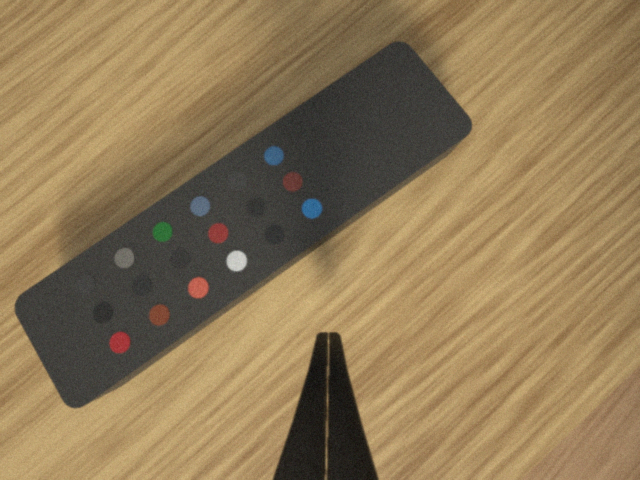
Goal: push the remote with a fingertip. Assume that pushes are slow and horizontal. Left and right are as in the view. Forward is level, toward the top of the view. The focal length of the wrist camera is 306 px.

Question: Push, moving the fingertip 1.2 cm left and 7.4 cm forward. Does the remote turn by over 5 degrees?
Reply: Yes
